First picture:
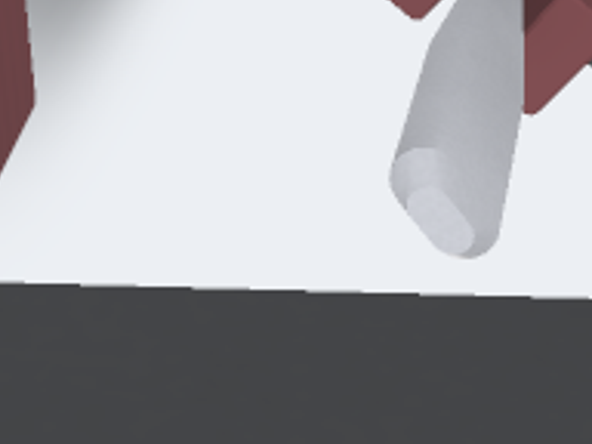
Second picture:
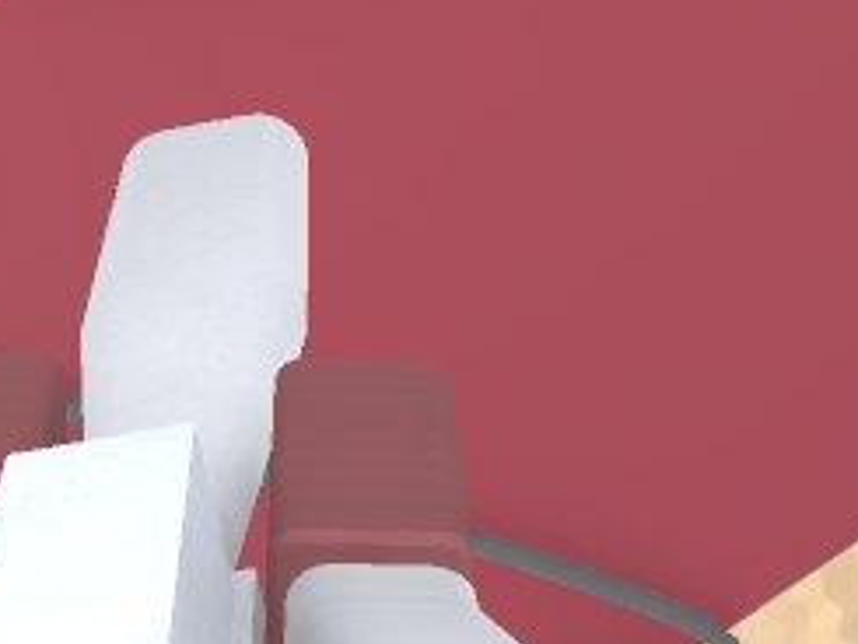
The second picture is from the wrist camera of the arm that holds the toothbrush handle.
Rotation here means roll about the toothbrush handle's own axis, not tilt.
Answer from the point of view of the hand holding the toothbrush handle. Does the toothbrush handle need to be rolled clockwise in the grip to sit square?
yes

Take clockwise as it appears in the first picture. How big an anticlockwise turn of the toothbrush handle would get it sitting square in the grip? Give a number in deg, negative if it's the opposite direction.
12

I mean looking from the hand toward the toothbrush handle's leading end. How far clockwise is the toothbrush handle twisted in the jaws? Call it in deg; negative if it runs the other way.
-12

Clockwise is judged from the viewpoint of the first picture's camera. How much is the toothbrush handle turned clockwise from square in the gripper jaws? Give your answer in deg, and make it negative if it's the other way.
12

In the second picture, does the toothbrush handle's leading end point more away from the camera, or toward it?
away
